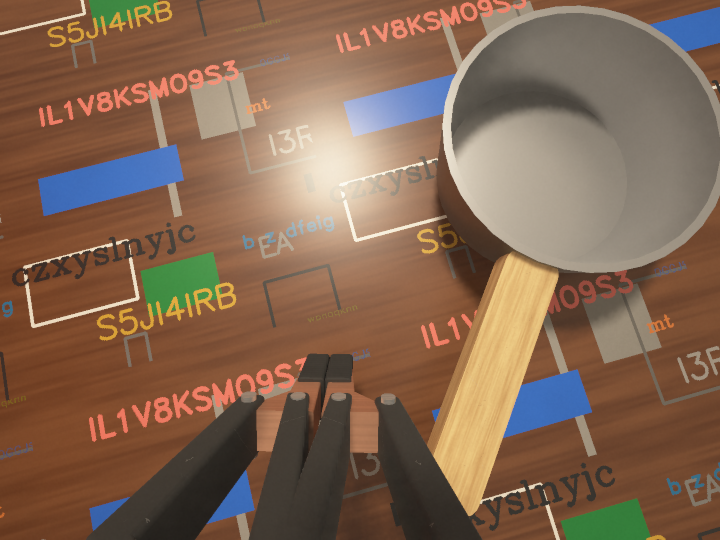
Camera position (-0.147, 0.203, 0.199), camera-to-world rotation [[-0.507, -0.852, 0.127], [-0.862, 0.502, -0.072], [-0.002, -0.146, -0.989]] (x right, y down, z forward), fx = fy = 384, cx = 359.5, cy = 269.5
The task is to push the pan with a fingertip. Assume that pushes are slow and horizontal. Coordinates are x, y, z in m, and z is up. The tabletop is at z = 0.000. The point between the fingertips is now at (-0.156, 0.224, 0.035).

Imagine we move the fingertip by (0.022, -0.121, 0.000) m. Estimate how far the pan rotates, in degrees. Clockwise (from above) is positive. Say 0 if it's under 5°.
0
